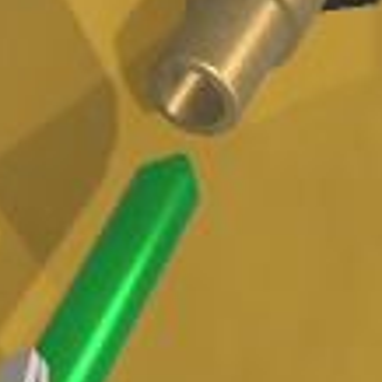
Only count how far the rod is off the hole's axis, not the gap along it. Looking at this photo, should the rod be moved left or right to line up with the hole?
It should be moved left.
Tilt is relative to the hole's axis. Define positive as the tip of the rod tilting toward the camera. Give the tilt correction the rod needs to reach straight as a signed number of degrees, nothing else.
3
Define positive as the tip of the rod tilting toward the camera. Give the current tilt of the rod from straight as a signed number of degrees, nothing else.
-3
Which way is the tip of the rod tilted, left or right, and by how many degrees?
Left, 2 degrees
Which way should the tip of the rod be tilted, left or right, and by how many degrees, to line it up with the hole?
Right, 2 degrees
